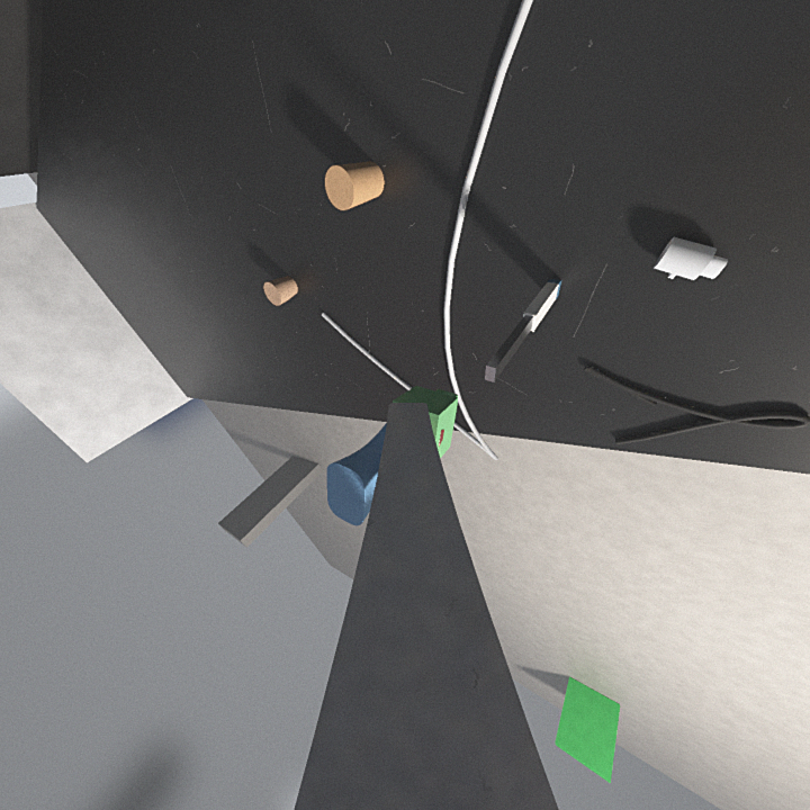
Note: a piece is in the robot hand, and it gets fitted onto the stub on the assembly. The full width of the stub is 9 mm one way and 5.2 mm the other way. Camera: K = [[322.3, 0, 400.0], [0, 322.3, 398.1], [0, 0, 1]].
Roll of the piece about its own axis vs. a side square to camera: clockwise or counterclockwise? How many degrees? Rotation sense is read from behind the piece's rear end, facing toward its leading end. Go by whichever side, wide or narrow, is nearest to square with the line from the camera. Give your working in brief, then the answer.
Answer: Across its leading end, its midline runs from (436, 401) to (456, 407)
Square to the camera, that would run from (438, 396) to (453, 413)
So it's rolled about 35° counterclockwise
Answer: Counterclockwise, 35 degrees
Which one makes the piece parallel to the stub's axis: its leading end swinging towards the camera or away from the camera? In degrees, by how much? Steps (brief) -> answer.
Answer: If it were straight, the piece would be seen about 48° from end-on
It's seen about 31° from end-on
Its rear end leans 48 - 31 = 17° towards the camera, so its leading end points away from the camera
Answer: Towards, 17 degrees
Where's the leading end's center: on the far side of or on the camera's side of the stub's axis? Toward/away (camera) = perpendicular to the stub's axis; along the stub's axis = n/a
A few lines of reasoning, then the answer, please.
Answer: Leading end at (446, 404), stub at (490, 374)
Gap along the axis ≈ 28.4 mm
Pushed straight on, it lands at (470, 374)
Its miss has a component of 11.2 px away from the camera
Scale that way ≈ 1.47 px/mm
Offset = 11.2 / 1.47 = 7.6 mm
Answer: Far side
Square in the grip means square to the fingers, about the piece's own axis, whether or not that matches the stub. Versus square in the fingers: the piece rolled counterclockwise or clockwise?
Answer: Counterclockwise
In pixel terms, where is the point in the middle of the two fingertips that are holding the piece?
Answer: (407, 431)
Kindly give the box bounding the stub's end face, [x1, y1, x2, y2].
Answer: [484, 365, 495, 382]
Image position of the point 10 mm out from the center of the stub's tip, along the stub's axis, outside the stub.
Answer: (482, 384)
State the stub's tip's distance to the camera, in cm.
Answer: 17.3 cm
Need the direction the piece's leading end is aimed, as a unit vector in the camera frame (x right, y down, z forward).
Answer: [0.50, -0.33, 0.80]
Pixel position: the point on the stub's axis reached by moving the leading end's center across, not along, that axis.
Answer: (466, 406)
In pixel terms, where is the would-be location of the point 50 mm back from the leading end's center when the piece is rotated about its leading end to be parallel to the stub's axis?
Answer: (386, 479)
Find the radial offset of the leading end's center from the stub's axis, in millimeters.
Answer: 11.1 mm
